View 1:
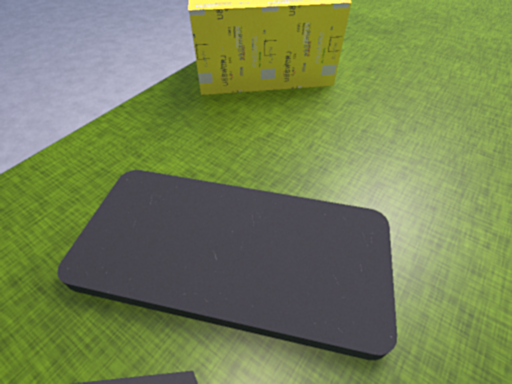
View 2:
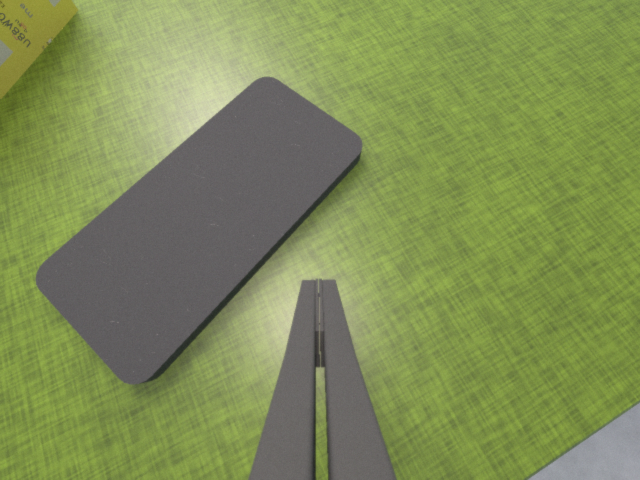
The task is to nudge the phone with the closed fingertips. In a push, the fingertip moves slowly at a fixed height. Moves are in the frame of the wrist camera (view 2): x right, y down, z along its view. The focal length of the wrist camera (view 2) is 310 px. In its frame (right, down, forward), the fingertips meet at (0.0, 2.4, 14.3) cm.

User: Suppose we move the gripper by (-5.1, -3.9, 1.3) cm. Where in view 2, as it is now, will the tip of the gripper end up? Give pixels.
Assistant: (218, 211)

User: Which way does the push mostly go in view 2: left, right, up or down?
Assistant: left

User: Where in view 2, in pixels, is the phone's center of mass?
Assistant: (214, 208)

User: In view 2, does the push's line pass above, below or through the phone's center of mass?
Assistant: Through it

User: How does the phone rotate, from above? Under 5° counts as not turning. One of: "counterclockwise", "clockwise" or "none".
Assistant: none
